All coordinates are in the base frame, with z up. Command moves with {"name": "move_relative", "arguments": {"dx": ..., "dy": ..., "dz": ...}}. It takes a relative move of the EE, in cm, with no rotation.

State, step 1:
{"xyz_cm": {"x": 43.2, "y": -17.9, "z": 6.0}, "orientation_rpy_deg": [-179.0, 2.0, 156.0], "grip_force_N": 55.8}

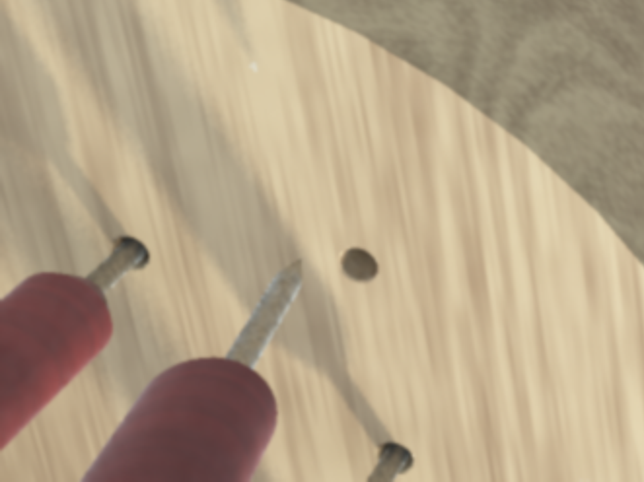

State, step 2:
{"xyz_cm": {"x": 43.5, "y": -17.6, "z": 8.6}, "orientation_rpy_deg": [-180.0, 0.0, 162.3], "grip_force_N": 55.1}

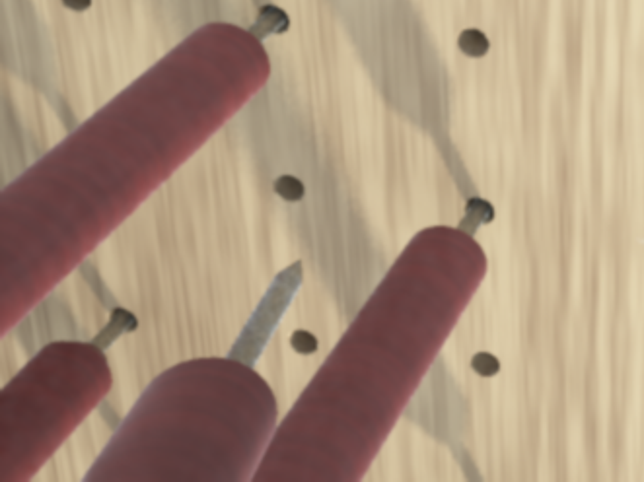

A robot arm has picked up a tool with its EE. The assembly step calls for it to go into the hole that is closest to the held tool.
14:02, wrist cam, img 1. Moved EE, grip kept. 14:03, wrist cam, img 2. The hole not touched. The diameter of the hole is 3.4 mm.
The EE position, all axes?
{"x": 43.5, "y": -17.6, "z": 8.6}
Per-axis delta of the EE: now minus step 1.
{"x": 0.3, "y": 0.3, "z": 2.6}
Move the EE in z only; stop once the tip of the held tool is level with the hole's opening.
{"name": "move_relative", "arguments": {"dx": 0.0, "dy": 0.0, "dz": -3.3}}
